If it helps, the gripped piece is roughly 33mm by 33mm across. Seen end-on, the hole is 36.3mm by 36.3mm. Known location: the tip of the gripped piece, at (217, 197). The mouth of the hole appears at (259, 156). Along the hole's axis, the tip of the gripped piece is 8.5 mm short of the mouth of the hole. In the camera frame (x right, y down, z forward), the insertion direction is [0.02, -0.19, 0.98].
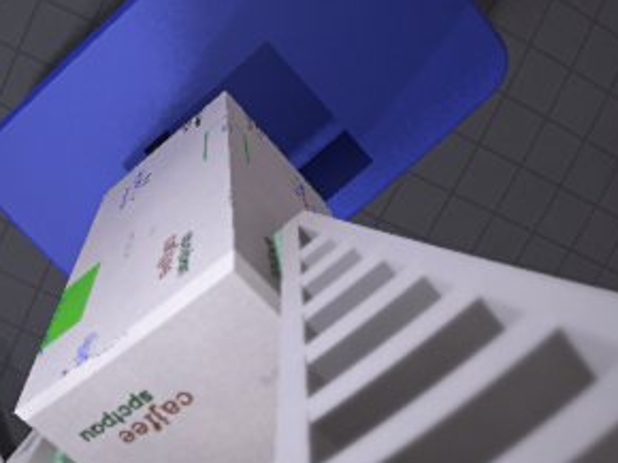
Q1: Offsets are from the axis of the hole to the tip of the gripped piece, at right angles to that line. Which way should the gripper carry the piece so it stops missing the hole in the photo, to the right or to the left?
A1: It should carry it to the right.

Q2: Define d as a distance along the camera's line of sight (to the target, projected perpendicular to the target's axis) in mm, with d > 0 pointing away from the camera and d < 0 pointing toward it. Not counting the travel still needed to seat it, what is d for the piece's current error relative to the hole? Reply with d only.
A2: 5

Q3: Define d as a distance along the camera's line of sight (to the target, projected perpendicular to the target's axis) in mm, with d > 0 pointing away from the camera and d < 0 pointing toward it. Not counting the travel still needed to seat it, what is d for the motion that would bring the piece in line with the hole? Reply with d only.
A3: -5

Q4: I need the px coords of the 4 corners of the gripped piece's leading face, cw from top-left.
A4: (115, 190), (224, 97), (319, 203), (210, 288)

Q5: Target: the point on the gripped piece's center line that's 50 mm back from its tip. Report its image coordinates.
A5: (217, 319)

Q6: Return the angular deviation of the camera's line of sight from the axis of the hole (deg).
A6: 17°

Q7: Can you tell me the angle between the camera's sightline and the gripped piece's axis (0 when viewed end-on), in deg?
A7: 21°

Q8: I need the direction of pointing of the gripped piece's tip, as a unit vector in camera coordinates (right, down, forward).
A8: [0.02, -0.21, 0.98]

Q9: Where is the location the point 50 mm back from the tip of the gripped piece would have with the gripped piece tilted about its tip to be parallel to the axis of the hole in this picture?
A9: (218, 314)

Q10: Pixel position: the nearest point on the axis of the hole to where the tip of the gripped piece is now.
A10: (262, 168)

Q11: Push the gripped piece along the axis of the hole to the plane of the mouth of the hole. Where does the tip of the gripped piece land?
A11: (217, 184)

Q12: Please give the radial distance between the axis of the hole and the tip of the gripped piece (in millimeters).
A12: 11 mm
